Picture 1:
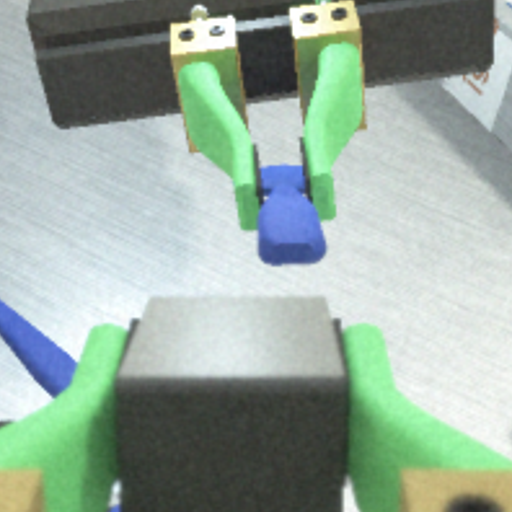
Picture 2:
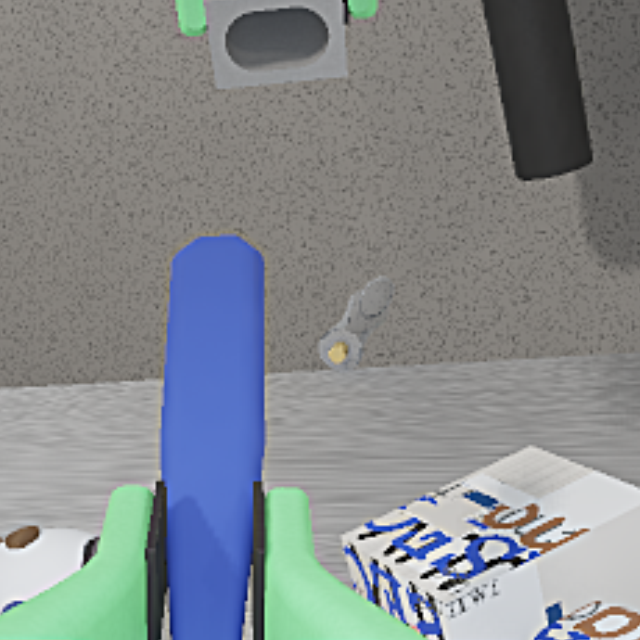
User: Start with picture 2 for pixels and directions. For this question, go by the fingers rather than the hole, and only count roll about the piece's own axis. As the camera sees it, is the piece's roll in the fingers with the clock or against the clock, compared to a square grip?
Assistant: against the clock
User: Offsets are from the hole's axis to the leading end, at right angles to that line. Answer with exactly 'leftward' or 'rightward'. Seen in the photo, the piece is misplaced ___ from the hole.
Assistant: leftward
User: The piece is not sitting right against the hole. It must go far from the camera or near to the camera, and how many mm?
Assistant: Far from the camera, by 1.4 mm.
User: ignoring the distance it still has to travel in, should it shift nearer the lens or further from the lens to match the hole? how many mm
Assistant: further from the lens, 1.4 mm
